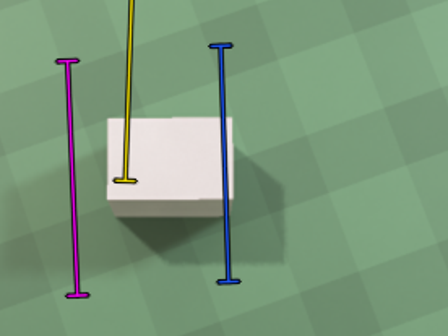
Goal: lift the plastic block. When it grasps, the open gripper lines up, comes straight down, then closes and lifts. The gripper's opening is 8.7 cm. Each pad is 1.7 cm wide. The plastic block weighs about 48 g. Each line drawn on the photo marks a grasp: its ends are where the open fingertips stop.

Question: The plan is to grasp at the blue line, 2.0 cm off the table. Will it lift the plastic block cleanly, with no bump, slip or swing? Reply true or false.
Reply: true
